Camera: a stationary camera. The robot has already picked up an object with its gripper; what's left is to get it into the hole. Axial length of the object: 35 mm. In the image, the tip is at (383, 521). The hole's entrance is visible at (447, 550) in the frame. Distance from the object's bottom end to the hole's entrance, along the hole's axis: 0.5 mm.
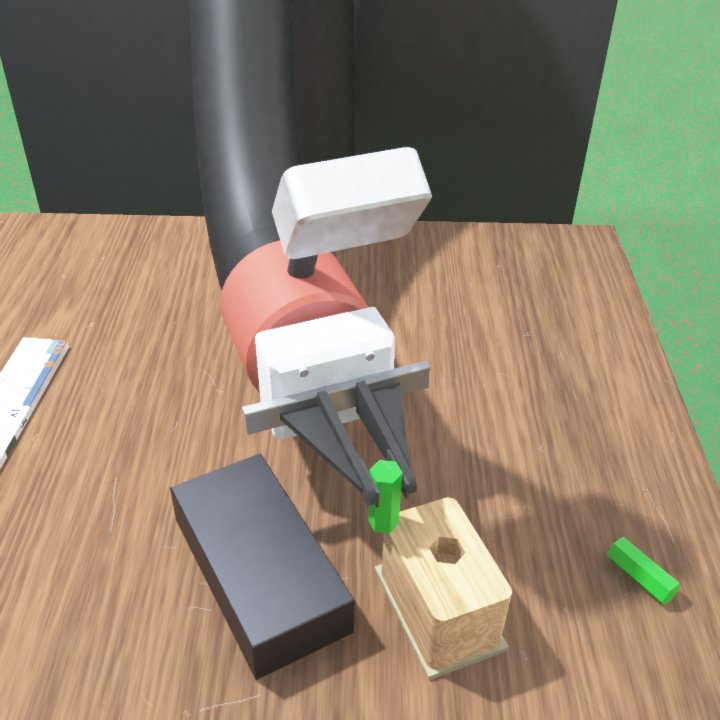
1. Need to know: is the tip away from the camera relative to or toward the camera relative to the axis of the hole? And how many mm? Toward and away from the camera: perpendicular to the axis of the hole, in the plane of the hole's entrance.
away, 11.9 mm
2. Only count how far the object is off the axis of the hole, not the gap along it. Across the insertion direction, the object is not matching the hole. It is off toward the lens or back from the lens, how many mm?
Back from the lens, 11.9 mm.
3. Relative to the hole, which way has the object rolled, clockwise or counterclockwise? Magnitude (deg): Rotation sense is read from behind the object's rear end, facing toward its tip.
counterclockwise, 1 deg
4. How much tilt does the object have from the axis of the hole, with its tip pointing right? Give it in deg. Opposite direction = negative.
0
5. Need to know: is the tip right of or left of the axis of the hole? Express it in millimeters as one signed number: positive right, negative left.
-30.2
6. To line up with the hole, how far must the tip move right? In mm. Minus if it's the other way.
30.2
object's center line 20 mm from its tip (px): (384, 493)
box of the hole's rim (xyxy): [429, 536, 464, 564]
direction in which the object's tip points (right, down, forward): [-0.01, 0.76, 0.65]
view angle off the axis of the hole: 38 deg
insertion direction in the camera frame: [-0.02, 0.76, 0.65]
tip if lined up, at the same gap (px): (447, 549)
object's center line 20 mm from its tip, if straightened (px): (385, 493)
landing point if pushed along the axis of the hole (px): (383, 522)
